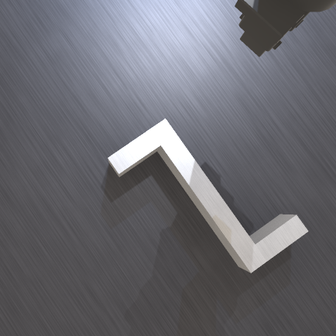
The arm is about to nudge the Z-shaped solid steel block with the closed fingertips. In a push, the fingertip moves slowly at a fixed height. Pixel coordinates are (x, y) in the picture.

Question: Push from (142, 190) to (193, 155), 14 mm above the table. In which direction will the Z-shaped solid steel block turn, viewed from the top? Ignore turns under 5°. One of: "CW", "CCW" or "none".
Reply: CW
